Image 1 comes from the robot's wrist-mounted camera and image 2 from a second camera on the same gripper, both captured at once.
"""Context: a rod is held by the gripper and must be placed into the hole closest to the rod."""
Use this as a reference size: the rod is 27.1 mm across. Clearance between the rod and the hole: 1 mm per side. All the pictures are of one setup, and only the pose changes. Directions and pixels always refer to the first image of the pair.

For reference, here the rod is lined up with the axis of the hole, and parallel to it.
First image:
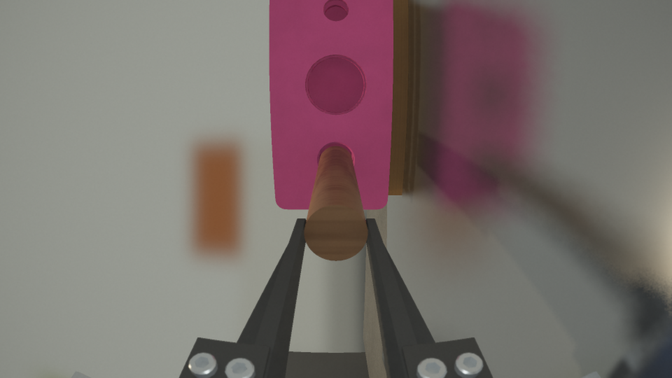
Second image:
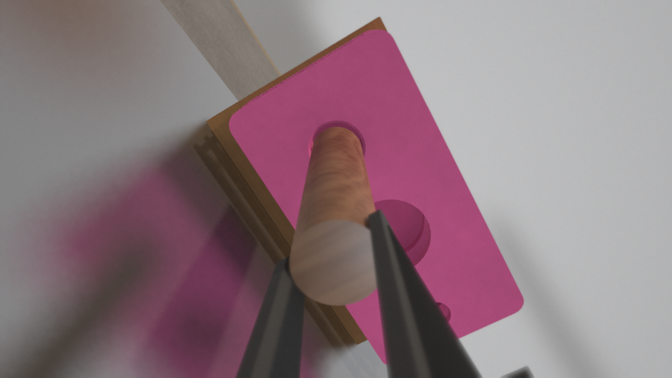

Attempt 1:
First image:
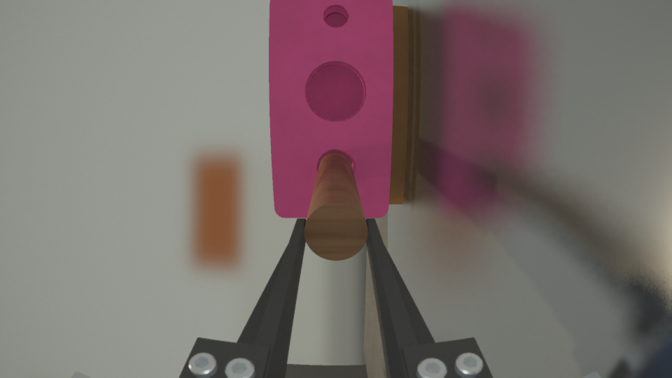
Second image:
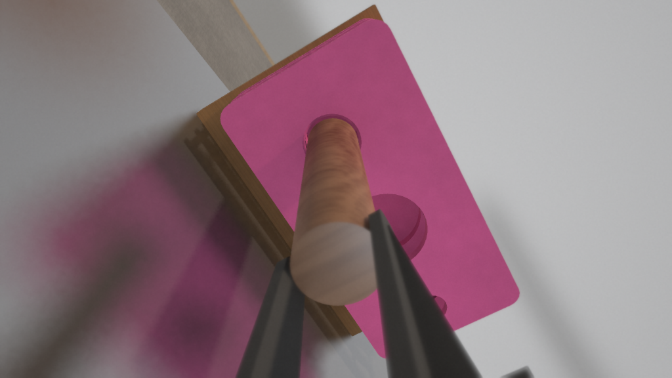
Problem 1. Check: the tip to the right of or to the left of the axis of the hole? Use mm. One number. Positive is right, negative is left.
-0.4
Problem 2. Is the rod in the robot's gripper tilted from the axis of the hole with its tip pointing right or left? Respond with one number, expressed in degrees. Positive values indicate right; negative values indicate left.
0
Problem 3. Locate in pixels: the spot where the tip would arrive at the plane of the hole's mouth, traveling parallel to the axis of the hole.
(335, 168)
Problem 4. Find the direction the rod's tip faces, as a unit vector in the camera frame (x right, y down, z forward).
[0.00, -0.29, 0.96]

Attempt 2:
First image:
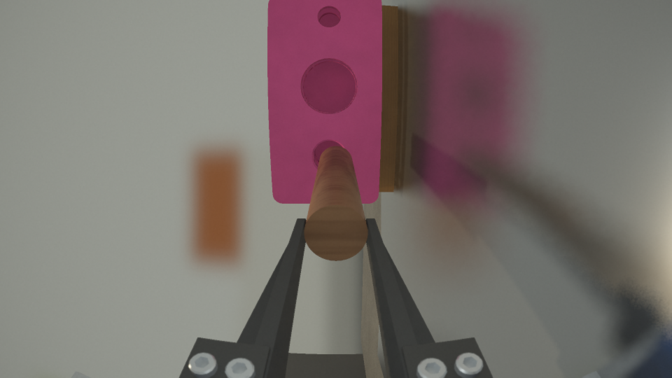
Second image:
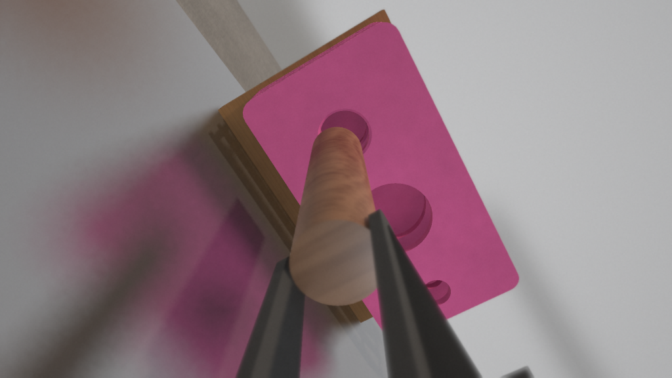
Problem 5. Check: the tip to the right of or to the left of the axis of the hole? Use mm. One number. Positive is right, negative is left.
+5.9
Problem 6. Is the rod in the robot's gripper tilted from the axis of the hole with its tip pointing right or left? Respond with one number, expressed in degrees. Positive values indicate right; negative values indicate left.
0
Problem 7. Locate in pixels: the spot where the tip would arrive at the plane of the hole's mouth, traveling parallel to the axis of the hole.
(336, 156)
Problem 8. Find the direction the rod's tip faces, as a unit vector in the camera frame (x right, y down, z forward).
[0.00, -0.33, 0.94]
